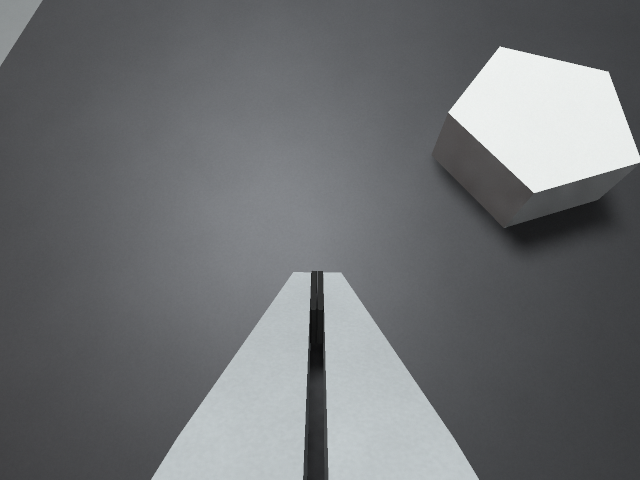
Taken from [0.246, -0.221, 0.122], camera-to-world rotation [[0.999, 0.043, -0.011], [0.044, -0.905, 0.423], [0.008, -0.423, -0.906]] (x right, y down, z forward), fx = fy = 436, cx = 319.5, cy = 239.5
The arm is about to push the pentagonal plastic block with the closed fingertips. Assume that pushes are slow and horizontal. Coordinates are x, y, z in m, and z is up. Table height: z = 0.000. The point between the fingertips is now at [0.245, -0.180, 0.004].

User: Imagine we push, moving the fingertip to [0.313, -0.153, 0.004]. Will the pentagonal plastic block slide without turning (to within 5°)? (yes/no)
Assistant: no

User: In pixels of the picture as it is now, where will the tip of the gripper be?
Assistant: [540, 212]
